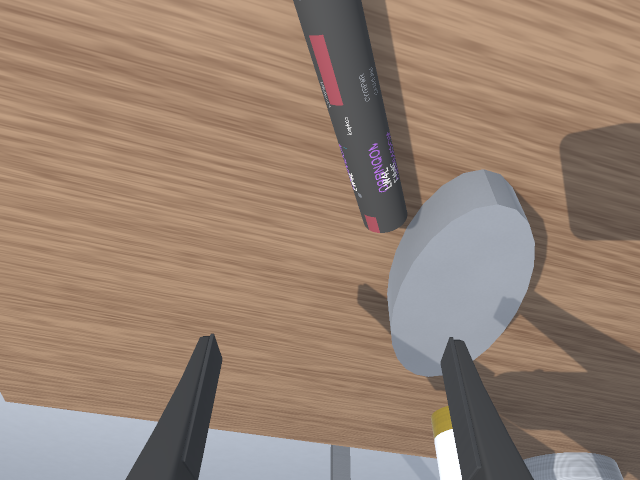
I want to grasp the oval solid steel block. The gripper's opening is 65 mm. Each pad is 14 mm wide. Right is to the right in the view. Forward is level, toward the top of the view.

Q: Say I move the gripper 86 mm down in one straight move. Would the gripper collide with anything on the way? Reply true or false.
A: true

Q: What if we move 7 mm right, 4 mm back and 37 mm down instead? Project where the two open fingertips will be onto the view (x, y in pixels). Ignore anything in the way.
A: (260, 260) and (443, 262)

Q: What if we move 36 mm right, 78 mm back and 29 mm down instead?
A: (336, 383) and (478, 385)

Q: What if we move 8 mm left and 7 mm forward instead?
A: (185, 332) and (419, 335)

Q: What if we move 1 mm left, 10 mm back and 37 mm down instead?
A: (241, 271) and (419, 273)

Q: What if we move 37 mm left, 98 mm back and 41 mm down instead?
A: (194, 374) and (319, 377)

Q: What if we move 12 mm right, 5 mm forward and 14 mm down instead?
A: (263, 297) and (478, 299)
